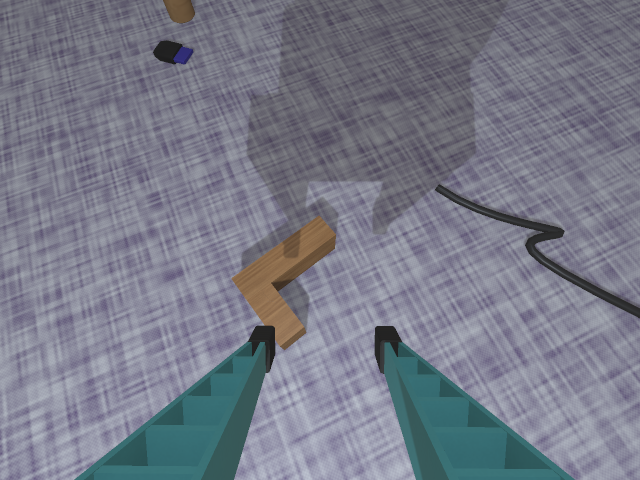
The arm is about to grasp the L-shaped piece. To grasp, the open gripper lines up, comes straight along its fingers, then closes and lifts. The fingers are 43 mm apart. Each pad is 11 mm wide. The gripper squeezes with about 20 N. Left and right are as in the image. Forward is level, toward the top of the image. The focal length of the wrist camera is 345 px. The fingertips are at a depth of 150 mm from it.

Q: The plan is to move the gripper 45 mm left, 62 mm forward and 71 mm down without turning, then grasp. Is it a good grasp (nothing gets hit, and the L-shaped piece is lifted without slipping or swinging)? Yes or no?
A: No

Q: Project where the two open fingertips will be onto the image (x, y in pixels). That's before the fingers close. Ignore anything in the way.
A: (229, 259) and (291, 259)
